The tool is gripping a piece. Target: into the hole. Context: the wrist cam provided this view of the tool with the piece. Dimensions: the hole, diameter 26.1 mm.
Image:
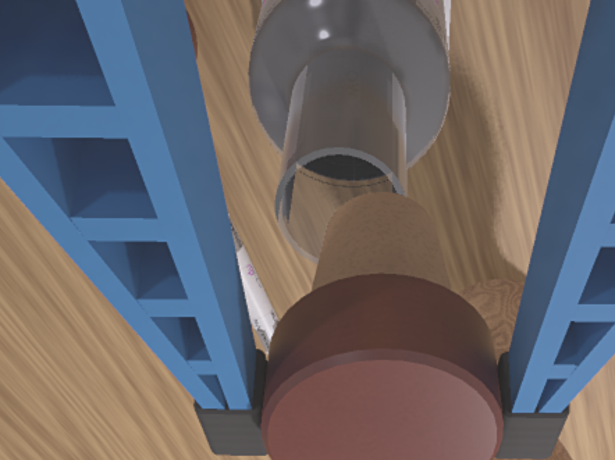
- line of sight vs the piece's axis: 37.1°
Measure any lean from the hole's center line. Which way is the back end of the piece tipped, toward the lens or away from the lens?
Away from the lens
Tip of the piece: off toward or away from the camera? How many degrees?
Toward, 4.0°
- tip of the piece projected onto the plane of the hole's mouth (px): (382, 143)
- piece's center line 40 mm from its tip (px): (382, 410)
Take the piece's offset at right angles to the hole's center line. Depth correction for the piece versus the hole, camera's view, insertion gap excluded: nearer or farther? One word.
farther
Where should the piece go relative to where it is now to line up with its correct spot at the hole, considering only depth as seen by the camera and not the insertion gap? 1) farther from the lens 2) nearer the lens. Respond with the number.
1
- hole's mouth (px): (341, 212)
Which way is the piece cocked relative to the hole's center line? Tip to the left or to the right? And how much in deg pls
left, 1.0°
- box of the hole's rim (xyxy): [281, 154, 400, 263]
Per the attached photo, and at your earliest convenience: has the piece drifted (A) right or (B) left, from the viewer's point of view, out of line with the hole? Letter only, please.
A
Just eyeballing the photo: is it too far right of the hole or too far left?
It's too far right.
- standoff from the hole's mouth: 35 mm
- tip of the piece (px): (381, 241)
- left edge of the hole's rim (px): (281, 208)
